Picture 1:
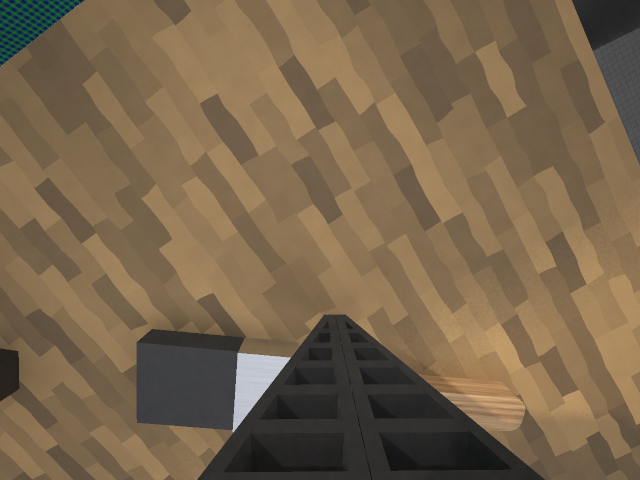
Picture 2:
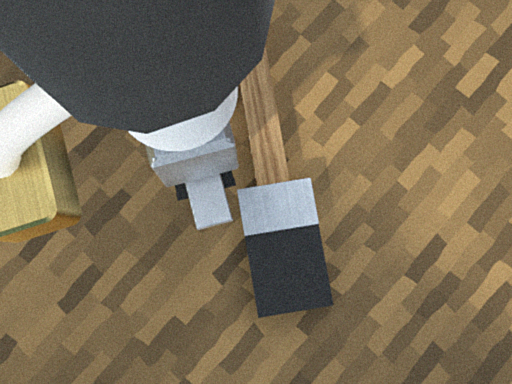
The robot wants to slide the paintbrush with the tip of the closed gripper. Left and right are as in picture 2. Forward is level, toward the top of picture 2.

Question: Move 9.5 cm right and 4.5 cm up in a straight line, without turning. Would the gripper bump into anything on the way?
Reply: No.
